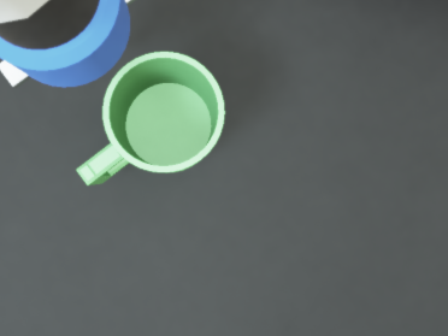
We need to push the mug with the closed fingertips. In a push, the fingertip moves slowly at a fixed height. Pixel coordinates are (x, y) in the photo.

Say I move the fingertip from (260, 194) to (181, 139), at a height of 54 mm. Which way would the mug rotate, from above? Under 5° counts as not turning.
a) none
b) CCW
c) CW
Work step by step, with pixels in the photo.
In the photo, it goes mostly left.
The center of mass is at (159, 125).
The push's line passes through the center of mass.
Pushing left, through the center of mass, slides it with almost no turn.
Answer: a
